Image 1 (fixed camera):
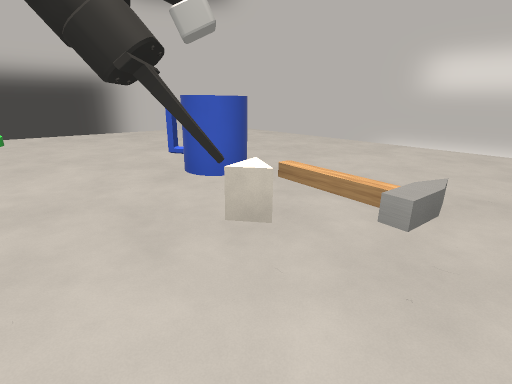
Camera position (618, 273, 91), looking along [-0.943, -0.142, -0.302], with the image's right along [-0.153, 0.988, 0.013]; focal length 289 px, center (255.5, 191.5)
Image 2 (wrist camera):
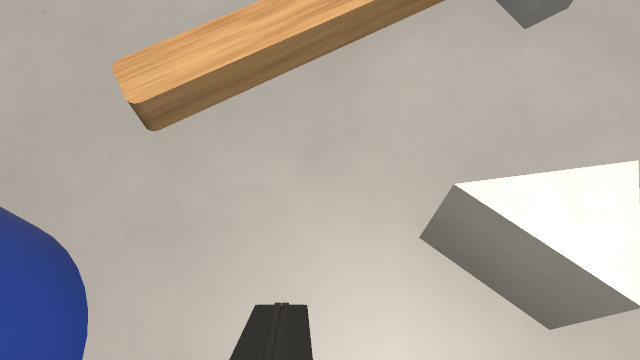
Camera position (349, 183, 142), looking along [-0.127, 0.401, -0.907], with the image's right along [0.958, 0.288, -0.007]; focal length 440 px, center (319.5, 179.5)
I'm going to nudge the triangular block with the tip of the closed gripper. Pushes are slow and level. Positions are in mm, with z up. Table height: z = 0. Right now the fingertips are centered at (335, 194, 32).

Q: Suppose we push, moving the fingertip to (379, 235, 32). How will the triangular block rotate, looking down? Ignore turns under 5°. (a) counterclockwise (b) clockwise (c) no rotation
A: b

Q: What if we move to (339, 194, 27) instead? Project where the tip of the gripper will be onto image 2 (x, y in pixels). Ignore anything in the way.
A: (297, 322)

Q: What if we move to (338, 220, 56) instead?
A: (325, 186)
